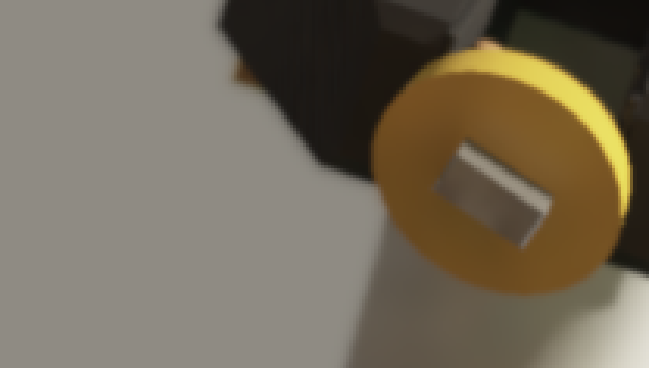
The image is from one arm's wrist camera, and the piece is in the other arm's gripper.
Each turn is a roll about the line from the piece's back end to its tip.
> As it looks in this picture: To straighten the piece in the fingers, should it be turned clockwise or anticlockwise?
Anticlockwise

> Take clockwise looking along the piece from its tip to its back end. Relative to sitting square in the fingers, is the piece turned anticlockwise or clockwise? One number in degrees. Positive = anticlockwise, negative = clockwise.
-15
